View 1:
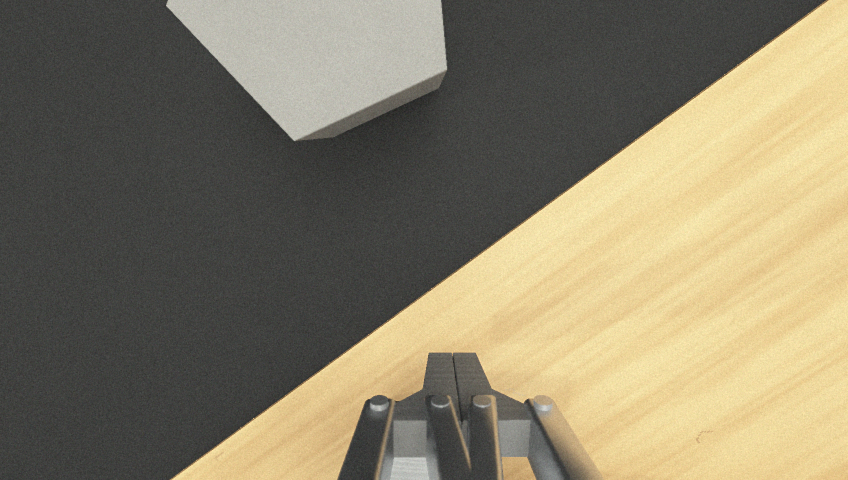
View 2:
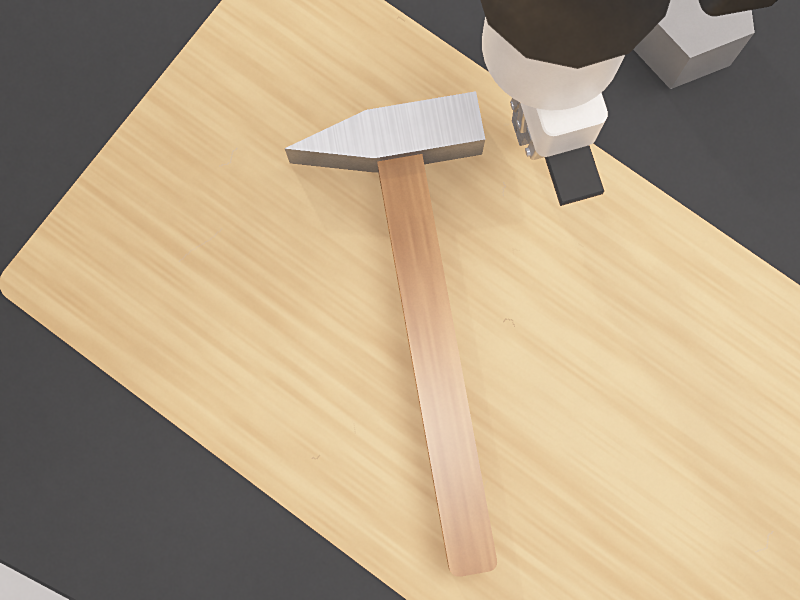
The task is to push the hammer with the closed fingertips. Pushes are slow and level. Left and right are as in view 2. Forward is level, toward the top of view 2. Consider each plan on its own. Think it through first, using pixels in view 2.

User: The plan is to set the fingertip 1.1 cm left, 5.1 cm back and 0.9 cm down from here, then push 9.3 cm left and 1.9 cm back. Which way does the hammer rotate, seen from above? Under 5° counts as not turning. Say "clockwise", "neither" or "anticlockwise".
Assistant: Center of mass: (406, 163)
Path: (504, 230) to (328, 265)
Looking along the push, its line passes 4.4 cm left of the center of mass.
Pushing on the left turns it clockwise.
Answer: clockwise

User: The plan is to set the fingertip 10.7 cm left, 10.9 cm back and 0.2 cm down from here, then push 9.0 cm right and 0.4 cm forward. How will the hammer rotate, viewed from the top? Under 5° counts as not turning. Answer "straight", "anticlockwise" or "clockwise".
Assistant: Center of mass: (406, 163)
Path: (318, 337) to (495, 328)
Looking along the push, its line passes 8.9 cm right of the center of mass.
Pushing on the right turns it counterclockwise.
Answer: anticlockwise

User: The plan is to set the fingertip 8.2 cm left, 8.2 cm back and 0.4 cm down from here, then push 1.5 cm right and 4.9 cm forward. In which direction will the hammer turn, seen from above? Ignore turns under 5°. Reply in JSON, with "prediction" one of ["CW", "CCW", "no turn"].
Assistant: Center of mass: (406, 163)
Path: (367, 286) to (396, 194)
The line of the push goes through the center of mass.
The fingertip meets that side 64° from head-on, so it slides along it, and the force ends up right of the center of mass.
That turns it counterclockwise.
Answer: {"prediction": "CCW"}
